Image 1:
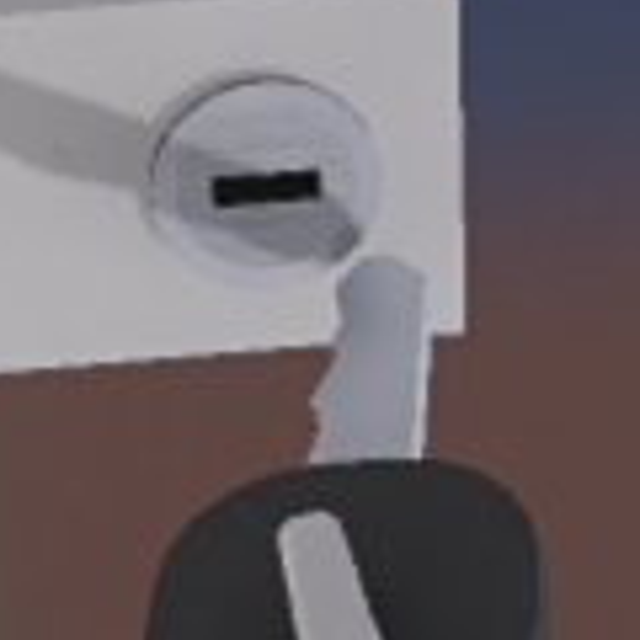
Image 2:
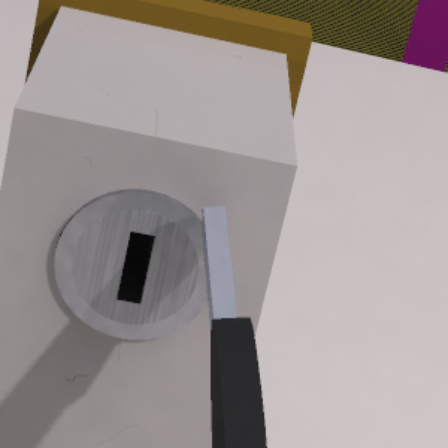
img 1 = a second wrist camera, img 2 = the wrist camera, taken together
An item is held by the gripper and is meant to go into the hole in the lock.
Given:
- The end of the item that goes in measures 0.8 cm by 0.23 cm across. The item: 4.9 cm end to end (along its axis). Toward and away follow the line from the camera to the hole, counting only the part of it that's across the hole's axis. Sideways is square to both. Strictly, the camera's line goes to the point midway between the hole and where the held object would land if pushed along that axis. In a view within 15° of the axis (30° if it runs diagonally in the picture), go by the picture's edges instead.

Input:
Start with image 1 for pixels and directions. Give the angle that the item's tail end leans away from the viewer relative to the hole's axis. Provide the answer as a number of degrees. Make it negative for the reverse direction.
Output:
4
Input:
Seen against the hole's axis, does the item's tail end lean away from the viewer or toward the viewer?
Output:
Away
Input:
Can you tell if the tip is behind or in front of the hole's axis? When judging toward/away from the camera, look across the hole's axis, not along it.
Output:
Behind
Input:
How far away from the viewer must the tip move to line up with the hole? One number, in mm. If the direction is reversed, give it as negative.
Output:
-8.8
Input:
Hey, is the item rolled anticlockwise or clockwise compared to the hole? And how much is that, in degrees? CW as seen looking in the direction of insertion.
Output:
12 degrees anticlockwise
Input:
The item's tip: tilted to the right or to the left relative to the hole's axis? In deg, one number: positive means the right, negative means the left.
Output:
16
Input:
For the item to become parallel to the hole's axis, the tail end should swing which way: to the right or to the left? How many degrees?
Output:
16 degrees right
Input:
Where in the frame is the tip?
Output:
(379, 267)
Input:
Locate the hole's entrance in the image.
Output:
(266, 188)
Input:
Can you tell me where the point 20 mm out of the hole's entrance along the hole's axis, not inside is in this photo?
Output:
(310, 326)
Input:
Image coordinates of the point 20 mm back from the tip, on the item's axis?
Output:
(362, 445)
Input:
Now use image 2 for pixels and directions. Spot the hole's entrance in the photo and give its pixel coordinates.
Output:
(135, 267)
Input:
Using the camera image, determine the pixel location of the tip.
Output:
(212, 218)
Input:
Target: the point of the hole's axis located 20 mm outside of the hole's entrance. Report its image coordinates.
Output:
(121, 354)
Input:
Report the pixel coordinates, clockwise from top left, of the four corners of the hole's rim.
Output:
(130, 231), (155, 235), (140, 303), (116, 299)
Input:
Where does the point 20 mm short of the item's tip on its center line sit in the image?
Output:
(225, 347)
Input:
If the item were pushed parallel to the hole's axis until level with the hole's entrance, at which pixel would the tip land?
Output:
(212, 213)
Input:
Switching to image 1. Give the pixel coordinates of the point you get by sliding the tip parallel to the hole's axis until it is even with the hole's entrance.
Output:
(376, 258)
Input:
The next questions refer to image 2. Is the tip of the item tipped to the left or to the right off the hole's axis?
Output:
Left
